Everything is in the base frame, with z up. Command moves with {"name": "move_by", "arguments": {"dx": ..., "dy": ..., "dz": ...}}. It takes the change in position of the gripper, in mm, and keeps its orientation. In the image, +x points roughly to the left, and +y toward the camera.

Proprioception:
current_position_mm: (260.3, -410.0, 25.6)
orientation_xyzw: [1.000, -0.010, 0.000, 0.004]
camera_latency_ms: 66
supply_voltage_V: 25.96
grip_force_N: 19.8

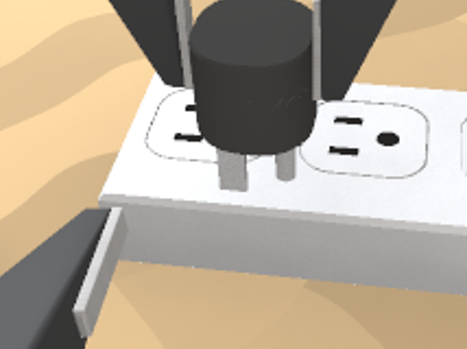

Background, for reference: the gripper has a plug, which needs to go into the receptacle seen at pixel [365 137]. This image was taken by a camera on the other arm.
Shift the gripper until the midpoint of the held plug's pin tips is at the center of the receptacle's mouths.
{"name": "move_by", "arguments": {"dx": -22.5, "dy": -29.0, "dz": -10.3}}
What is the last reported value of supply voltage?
25.96 V
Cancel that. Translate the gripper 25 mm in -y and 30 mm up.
{"name": "move_by", "arguments": {"dx": 0.0, "dy": -25.0, "dz": 30.0}}
